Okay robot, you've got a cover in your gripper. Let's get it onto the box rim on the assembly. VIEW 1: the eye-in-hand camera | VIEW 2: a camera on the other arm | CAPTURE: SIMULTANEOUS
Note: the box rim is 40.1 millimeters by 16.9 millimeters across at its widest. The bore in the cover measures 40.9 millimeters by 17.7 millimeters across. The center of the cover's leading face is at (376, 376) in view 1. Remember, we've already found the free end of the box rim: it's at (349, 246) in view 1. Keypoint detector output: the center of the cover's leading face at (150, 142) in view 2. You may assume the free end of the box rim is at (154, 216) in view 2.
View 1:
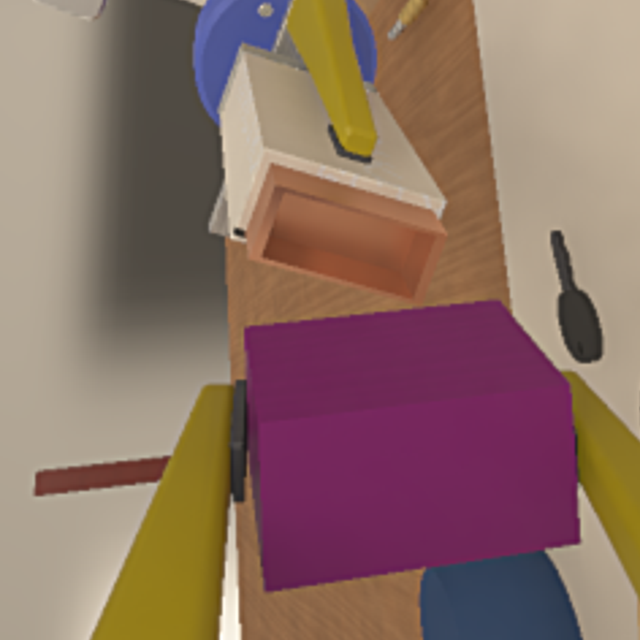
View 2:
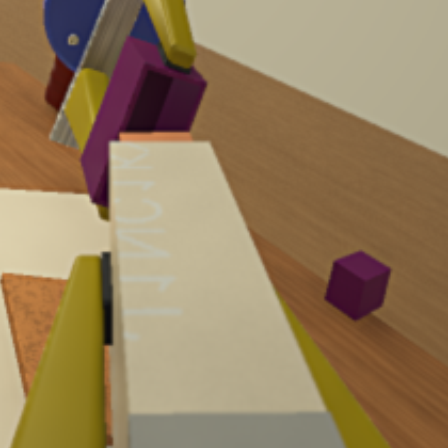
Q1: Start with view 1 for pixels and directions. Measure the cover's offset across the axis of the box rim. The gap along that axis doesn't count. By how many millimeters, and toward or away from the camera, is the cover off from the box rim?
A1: 1.1 mm away from the camera.

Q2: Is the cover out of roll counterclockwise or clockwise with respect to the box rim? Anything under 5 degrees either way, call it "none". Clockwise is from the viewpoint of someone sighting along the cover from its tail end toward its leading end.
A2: Counterclockwise

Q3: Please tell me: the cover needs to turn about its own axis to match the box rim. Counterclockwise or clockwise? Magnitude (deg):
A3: 21 degrees clockwise

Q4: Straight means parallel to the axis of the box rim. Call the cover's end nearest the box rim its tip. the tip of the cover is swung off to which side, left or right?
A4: left

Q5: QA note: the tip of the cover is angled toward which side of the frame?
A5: Left

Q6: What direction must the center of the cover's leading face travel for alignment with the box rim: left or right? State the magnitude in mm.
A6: 3.0 mm right

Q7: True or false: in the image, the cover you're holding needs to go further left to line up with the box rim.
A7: False

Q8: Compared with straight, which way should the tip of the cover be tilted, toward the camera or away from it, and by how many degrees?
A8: Toward the camera, 8°

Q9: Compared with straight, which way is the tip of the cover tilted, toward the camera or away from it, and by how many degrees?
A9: Away from the camera, 8°

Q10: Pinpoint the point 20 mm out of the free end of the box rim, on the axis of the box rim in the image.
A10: (371, 307)

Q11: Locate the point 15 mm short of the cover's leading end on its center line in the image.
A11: (401, 435)

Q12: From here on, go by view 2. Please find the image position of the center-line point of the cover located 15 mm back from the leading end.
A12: (139, 120)

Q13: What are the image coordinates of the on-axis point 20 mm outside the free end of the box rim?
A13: (146, 174)

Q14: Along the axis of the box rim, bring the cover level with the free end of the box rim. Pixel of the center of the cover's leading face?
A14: (165, 209)

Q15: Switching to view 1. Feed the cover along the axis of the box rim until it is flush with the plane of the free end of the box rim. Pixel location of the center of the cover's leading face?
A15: (338, 256)

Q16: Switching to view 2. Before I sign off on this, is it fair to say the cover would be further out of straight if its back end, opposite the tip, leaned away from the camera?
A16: No

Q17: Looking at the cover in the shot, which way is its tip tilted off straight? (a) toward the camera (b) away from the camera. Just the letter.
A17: b

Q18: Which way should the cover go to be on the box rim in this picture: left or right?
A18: left

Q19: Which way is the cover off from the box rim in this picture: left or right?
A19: right
